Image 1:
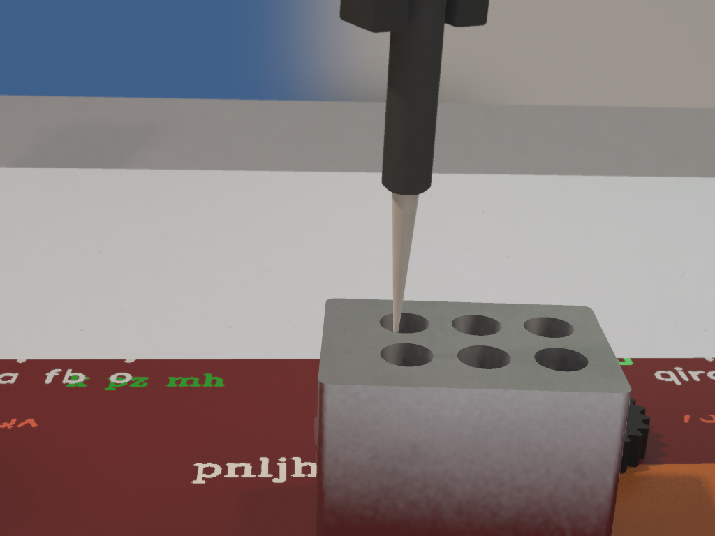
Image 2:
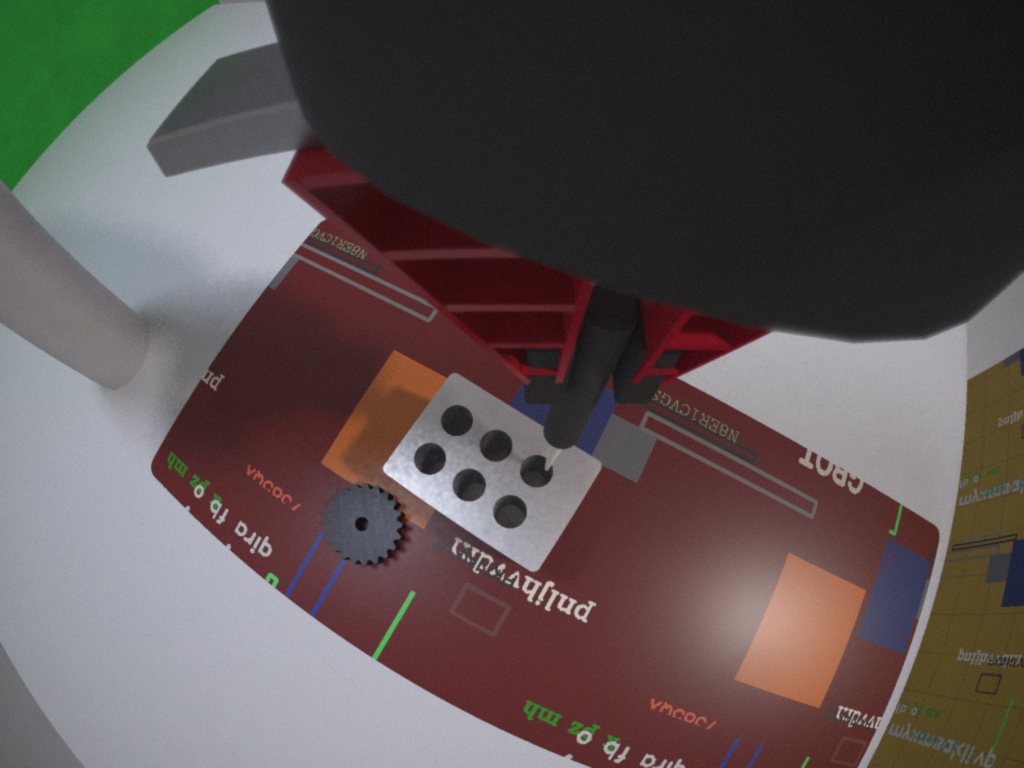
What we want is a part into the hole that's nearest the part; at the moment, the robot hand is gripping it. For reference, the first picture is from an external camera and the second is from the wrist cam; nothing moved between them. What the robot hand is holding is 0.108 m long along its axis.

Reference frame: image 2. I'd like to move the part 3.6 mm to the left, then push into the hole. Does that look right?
No. Swing the part's top 3° to the left and 6° toward the bottom of the picture, pivoting on its tip. Then make that move, and guide it straight in.
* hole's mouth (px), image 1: (406, 354)
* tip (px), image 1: (395, 330)
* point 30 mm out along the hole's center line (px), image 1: (412, 245)
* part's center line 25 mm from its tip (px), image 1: (402, 243)
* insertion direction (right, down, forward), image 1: [-0.03, 0.93, 0.36]
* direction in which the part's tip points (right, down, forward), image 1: [-0.04, 0.88, 0.47]
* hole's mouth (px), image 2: (536, 471)
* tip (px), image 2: (546, 468)
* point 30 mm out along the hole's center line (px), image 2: (540, 456)
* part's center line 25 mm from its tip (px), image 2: (554, 448)
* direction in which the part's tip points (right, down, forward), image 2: [-0.05, 0.45, 0.89]
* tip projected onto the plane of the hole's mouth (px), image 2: (545, 472)
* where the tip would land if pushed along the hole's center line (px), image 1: (394, 357)
